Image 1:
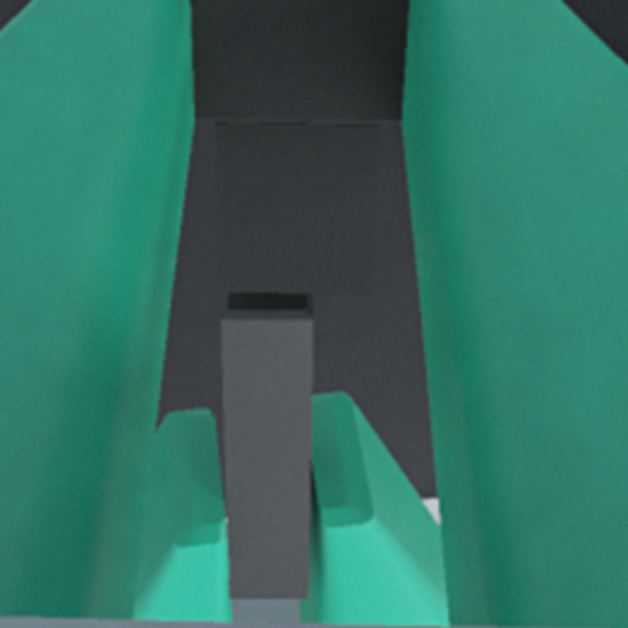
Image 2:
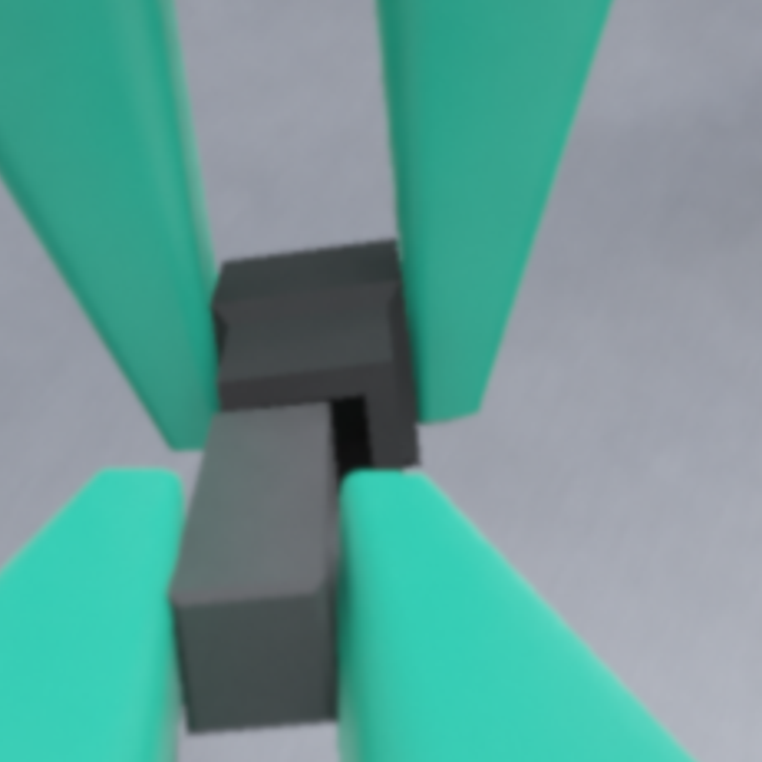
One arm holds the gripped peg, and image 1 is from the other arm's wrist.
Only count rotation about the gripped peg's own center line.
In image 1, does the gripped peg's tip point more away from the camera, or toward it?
Toward

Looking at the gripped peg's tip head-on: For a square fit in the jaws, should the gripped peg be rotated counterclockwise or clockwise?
Counterclockwise

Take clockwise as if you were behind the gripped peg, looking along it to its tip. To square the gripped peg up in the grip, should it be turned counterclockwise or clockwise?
Clockwise

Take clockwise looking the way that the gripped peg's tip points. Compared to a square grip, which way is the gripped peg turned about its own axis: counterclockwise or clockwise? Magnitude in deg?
7° counterclockwise
